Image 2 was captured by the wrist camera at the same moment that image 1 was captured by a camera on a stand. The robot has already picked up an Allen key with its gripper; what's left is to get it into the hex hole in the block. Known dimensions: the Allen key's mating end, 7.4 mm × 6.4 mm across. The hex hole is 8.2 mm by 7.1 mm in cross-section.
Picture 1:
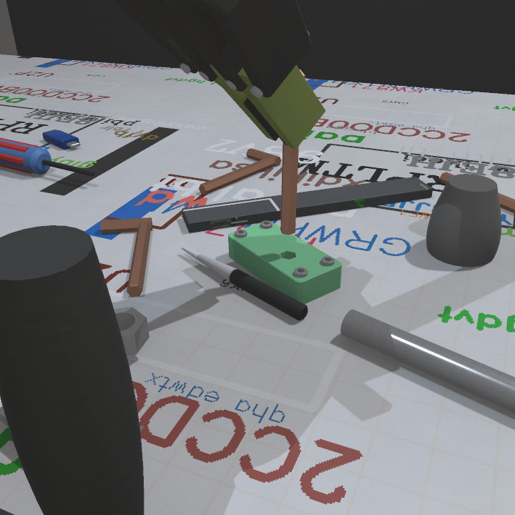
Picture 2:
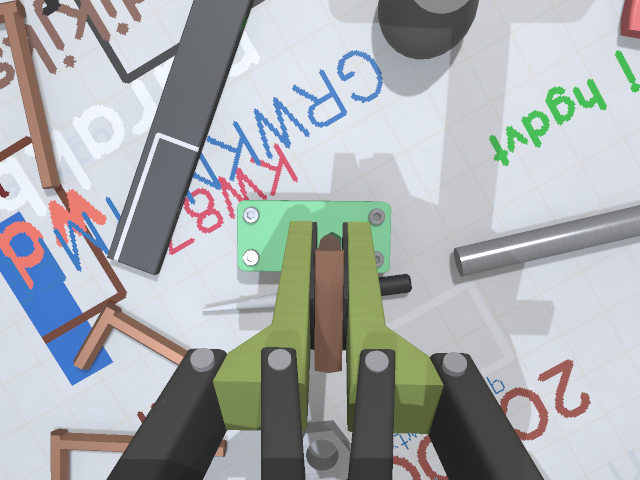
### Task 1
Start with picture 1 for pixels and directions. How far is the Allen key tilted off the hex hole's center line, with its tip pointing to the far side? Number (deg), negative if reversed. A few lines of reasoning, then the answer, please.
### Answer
If it were straight, the Allen key would be seen about 63° from end-on
It's seen about 63° from end-on
Its back end leans 63 - 63 = 0°
Answer: 0
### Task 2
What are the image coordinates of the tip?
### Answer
(287, 231)
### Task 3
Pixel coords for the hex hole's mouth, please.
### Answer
(288, 255)
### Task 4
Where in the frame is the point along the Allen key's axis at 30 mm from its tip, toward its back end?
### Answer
(289, 170)
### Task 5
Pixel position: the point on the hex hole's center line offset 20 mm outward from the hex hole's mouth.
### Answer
(288, 217)
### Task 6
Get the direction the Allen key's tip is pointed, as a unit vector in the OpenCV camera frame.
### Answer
[0.00, 0.87, 0.49]
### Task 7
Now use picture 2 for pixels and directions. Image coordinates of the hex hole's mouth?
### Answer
(332, 242)
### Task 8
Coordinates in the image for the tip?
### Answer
(329, 244)
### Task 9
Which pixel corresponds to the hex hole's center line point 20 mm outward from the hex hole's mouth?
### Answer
(332, 247)
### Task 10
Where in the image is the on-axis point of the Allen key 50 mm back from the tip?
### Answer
(329, 257)
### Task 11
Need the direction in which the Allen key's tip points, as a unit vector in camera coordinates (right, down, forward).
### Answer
[0.02, -0.07, 1.00]
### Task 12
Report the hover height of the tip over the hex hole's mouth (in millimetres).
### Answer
11.9 mm
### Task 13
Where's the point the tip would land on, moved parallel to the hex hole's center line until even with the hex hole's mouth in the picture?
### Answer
(329, 241)
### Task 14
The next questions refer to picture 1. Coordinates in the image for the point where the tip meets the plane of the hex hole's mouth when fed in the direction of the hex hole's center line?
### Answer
(287, 254)
